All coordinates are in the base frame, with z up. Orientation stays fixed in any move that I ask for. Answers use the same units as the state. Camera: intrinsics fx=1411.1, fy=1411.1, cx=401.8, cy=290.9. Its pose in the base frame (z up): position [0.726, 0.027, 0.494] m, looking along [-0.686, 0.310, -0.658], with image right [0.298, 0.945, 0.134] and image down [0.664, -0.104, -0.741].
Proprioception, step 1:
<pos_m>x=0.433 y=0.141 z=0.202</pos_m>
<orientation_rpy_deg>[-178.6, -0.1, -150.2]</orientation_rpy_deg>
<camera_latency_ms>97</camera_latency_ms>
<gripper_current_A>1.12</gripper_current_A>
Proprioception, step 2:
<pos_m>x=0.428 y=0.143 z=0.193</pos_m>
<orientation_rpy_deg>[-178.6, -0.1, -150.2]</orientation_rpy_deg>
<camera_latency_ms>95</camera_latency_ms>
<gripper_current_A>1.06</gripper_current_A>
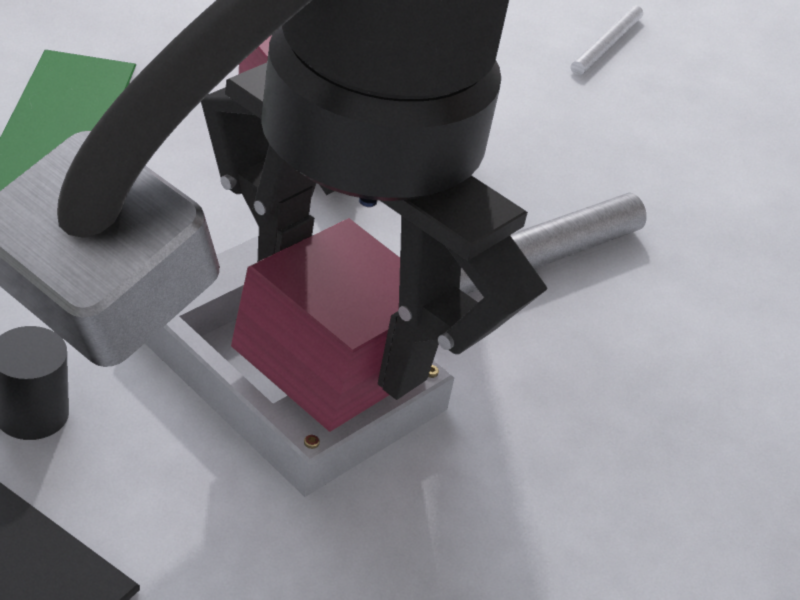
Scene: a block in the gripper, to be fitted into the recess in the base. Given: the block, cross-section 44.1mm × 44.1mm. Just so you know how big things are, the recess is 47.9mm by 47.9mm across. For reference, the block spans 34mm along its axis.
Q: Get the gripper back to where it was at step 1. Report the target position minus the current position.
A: x=0.005 y=-0.002 z=0.009
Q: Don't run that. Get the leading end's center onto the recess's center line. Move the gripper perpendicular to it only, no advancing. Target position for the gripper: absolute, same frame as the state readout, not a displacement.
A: x=0.407 y=0.134 z=0.193
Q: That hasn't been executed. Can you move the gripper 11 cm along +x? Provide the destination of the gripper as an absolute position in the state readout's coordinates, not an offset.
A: x=0.538 y=0.143 z=0.193
